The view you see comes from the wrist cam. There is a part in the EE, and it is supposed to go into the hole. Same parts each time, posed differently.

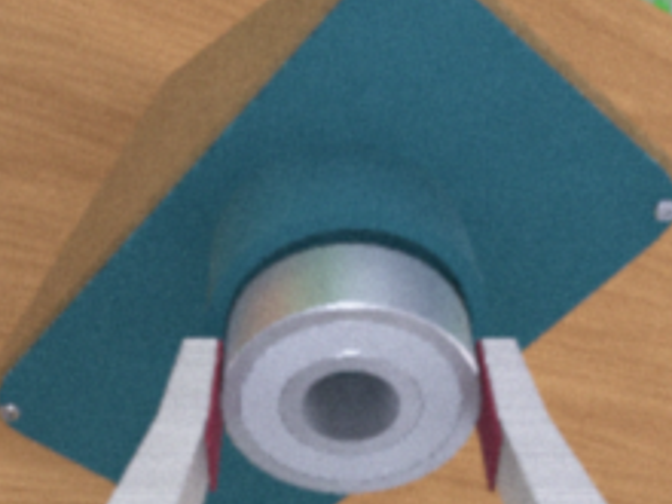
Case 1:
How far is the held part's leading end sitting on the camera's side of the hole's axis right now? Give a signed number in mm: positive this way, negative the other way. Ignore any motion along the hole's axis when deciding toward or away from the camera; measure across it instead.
0
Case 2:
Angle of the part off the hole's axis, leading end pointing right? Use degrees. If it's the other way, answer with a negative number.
3
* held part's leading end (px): (348, 342)
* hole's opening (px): (347, 333)
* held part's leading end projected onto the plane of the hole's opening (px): (347, 334)
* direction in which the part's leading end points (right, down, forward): [0.00, -0.54, 0.84]

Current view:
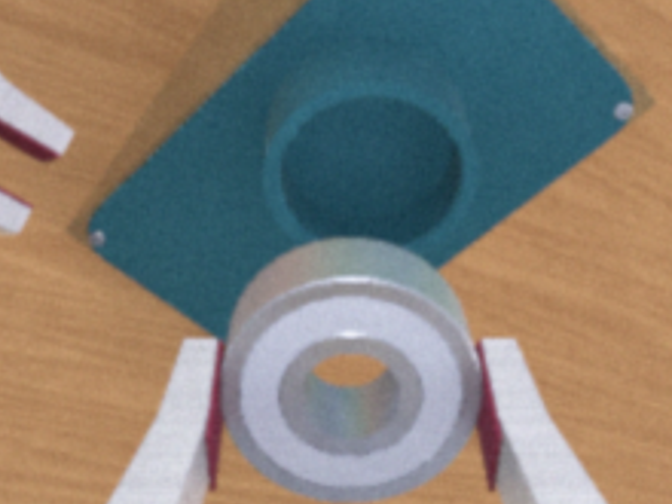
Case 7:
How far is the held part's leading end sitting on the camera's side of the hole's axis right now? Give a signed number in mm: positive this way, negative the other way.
5
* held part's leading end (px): (348, 347)
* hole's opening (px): (370, 180)
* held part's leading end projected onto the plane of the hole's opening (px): (340, 165)
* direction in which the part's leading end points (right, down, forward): [0.01, -0.36, 0.93]

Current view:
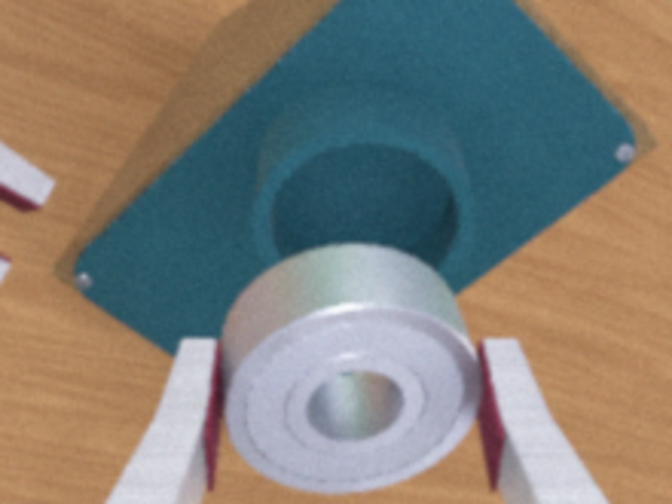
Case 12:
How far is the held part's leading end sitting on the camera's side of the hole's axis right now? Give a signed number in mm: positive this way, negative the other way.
11
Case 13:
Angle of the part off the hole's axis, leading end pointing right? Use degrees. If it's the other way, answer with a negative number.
-7
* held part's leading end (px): (341, 342)
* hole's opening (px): (363, 227)
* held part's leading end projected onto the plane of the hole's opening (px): (336, 189)
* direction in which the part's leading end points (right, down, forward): [-0.12, -0.55, 0.83]

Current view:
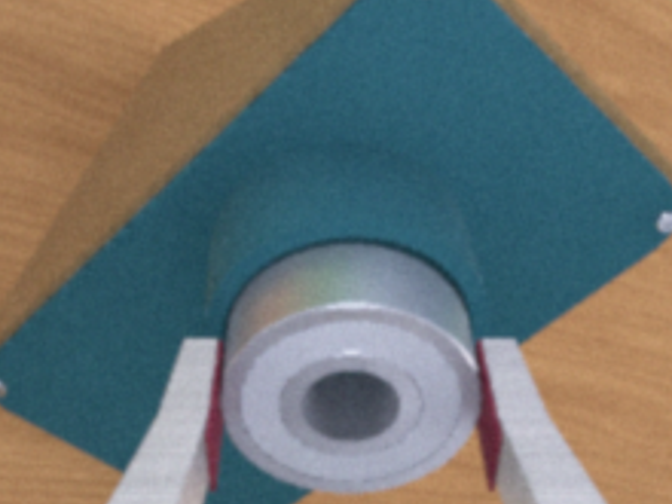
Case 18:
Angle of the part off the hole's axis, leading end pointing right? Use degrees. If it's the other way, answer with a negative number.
2
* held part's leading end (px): (348, 342)
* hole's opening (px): (347, 337)
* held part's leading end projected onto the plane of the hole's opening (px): (347, 337)
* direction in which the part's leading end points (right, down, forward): [0.00, -0.54, 0.84]

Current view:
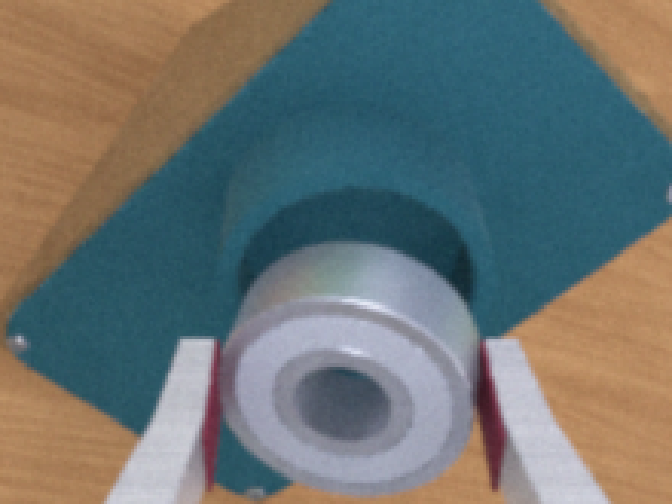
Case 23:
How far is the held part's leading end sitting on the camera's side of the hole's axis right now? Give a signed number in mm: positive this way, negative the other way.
-5
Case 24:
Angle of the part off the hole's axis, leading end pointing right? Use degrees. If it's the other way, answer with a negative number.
11
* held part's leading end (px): (357, 343)
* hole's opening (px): (355, 290)
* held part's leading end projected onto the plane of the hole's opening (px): (355, 310)
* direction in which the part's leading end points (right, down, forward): [0.19, -0.51, 0.84]
